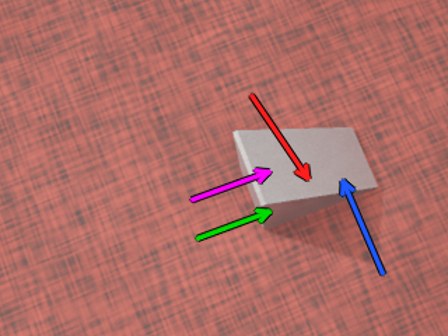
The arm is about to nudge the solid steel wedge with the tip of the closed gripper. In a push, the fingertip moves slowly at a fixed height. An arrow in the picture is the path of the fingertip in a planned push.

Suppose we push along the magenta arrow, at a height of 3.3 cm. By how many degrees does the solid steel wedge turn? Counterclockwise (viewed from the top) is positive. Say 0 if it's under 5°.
0
